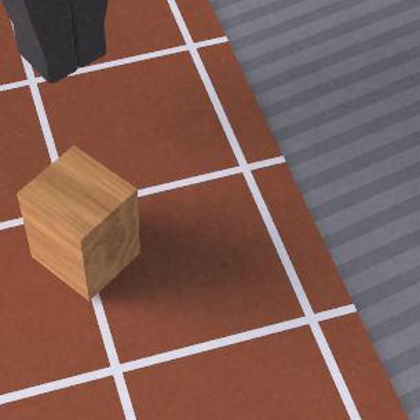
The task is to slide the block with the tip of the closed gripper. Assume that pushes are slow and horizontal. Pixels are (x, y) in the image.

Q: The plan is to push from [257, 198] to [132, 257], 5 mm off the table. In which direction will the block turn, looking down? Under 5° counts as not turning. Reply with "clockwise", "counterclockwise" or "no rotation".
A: clockwise
